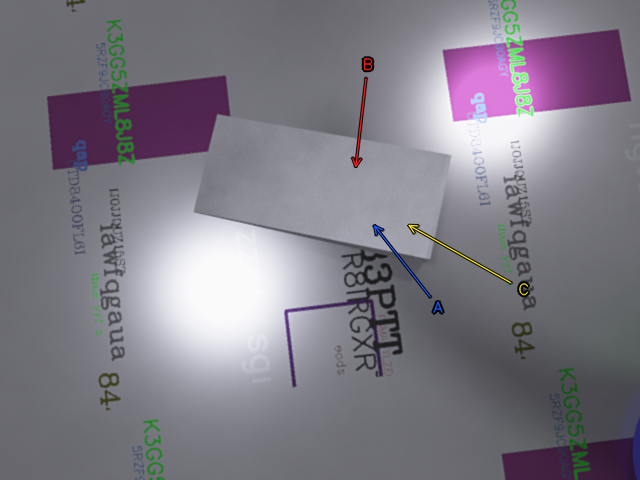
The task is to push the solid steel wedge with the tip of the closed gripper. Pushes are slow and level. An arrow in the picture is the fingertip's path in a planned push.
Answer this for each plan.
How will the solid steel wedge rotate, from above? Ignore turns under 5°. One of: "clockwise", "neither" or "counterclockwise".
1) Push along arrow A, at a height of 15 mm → counterclockwise
